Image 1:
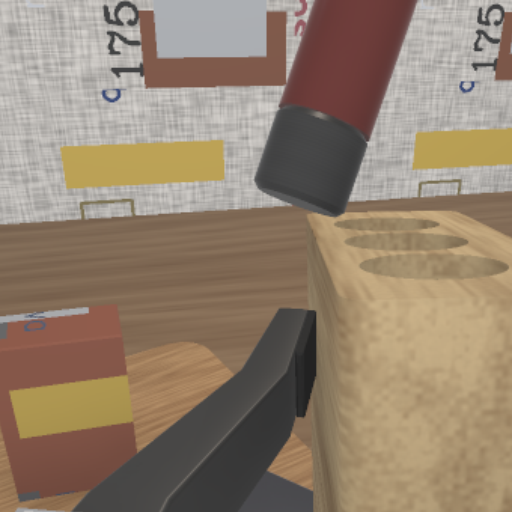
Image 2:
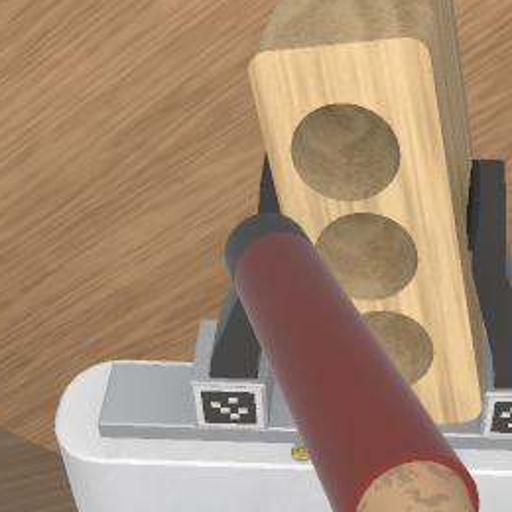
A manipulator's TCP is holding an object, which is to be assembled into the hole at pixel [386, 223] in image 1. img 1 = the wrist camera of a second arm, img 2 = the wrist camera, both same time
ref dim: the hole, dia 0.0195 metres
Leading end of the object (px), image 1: (297, 202)
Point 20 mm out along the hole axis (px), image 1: (386, 109)
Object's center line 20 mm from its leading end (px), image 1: (338, 82)
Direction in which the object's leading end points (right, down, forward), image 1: [-0.33, 0.94, 0.07]
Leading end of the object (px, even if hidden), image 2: (266, 251)
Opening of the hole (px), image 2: (345, 153)
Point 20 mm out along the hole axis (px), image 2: (332, 208)
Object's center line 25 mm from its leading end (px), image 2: (292, 297)
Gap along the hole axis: 5.6 mm
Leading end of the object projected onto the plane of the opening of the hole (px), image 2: (271, 236)
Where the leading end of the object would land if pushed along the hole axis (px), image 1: (298, 237)
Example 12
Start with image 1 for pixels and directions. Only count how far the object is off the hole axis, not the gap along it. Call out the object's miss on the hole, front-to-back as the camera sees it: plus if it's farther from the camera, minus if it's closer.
-16.8 mm
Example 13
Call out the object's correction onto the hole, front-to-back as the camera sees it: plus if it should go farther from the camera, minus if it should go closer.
+16.8 mm
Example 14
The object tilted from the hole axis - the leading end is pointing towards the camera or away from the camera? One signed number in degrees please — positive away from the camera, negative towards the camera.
-12
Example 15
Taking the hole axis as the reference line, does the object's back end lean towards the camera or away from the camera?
Away
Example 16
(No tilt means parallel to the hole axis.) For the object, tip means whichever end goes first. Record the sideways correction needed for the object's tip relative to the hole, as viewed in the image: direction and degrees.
Right, 20°
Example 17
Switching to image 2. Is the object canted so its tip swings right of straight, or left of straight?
Left
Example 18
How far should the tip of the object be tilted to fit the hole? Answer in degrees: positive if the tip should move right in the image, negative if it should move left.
+15°
